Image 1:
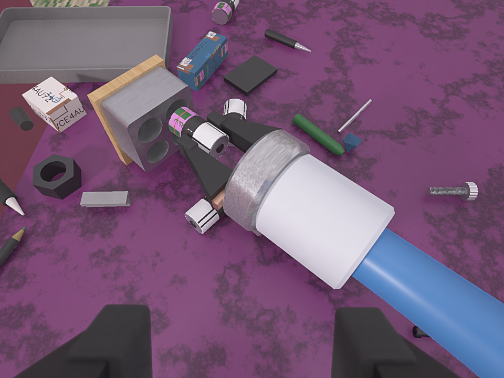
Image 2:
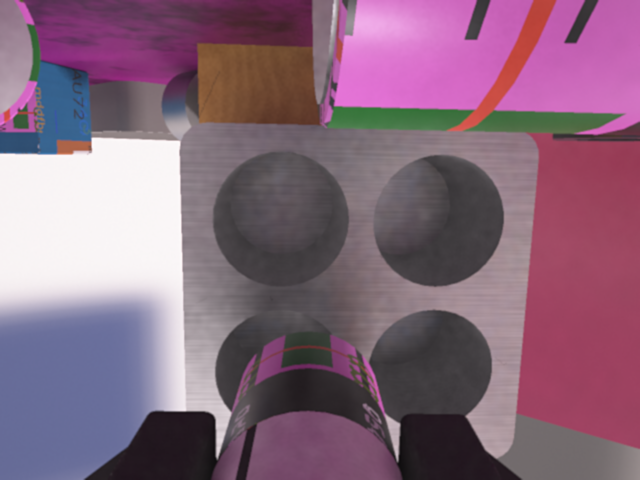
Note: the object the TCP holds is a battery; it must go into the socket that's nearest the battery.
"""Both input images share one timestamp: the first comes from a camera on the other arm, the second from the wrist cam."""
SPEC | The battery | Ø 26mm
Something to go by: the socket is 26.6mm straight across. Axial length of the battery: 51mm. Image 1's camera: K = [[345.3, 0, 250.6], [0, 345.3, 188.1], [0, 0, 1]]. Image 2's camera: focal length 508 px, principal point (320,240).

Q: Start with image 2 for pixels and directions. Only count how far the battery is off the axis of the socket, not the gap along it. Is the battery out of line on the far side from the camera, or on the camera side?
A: On the far side from the camera, 1.0 mm.
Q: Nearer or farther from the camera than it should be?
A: farther
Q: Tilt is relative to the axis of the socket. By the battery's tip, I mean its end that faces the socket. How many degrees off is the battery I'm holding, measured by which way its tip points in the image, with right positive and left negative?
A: 3°
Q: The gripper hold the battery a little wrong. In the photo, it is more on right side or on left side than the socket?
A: Right side
